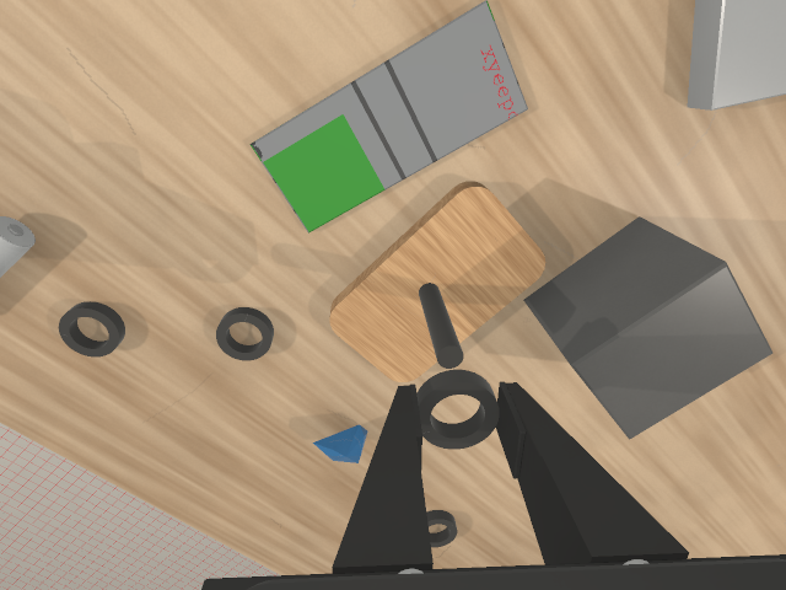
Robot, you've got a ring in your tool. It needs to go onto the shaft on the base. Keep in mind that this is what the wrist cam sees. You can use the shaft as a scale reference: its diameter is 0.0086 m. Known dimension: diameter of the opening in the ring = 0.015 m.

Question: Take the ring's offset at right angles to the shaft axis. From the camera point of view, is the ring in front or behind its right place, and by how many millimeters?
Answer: Behind, 2.8 mm
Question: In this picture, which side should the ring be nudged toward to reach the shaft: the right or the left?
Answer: It should be nudged toward the right.
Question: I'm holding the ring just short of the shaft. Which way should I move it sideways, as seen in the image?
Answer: Right.
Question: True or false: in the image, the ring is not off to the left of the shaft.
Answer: False
